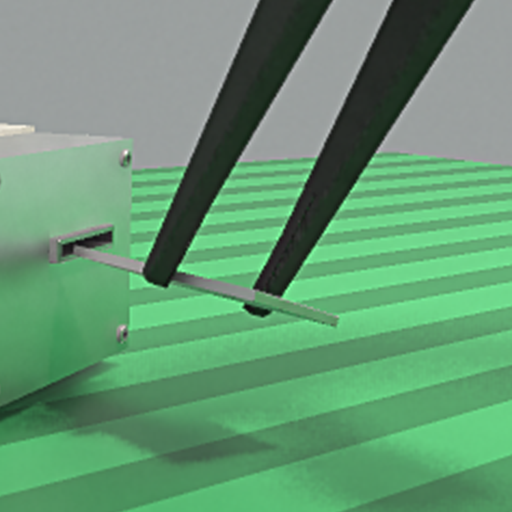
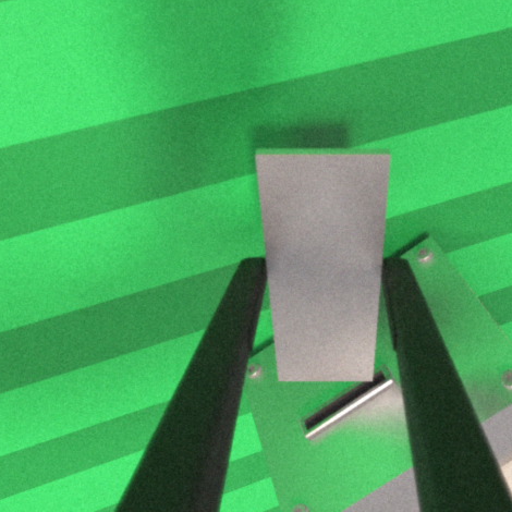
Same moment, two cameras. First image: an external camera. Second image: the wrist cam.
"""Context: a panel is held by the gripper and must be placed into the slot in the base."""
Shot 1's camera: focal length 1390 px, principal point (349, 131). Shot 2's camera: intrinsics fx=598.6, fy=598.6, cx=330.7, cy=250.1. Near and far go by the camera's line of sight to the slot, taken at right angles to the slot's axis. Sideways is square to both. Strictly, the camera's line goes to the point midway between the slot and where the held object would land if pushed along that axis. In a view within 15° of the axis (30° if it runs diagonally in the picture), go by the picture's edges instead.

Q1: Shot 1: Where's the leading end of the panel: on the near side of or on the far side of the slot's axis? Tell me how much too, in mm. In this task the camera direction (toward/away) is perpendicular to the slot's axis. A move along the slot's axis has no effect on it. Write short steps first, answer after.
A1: Shot 1: tip at (114, 262), slot at (87, 243)
Shot 2: tip at (325, 378), slot at (344, 400)
Let g be the gap along the axis, d the offset away from shot 1's camera, and s the offset downward in shot 1
s ≈ 4.5 mm
In shot 1 it looks 7.7 mm out along the axis: 0.88 g + 0.48 d = 7.7
In shot 2 it looks -1.7 mm across the axis (down is positive): 0.82 d - 0.58 s = -1.7
Solving: g = 8.1 mm, d = 1.1 mm
Answer: Far side, 1.1 mm
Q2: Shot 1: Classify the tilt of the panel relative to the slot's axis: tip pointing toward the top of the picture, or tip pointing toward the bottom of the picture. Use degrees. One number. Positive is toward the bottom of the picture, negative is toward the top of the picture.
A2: -5
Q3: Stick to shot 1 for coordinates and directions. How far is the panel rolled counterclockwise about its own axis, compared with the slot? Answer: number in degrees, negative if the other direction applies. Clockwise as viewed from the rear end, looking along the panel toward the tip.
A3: -20
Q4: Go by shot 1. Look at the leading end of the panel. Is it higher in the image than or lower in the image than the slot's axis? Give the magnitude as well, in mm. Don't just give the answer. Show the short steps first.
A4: Tip at (114, 262), slot at (87, 243)
Gap along the axis ≈ 8.1 mm
Pushed straight in, it lands at (87, 260)
Its miss has a component of 16.4 px toward the bottom of the picture
Scale that way ≈ 3.63 px/mm
Offset = 16.4 / 3.63 = 4.5 mm
Answer: Lower, 4.5 mm
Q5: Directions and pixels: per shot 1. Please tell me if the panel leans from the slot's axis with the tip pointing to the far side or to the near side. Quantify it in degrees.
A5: Far side, 29°
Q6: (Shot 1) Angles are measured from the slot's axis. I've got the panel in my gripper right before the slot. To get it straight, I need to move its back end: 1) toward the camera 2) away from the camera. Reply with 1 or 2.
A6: 2
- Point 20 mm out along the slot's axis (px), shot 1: (153, 249)
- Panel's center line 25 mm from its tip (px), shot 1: (166, 275)
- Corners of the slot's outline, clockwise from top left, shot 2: (303, 420), (381, 369), (386, 379), (307, 430)
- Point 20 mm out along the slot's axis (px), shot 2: (311, 374)
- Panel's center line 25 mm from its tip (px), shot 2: (324, 322)
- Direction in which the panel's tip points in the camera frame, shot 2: [0.00, 0.73, 0.68]
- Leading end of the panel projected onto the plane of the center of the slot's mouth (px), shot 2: (338, 388)
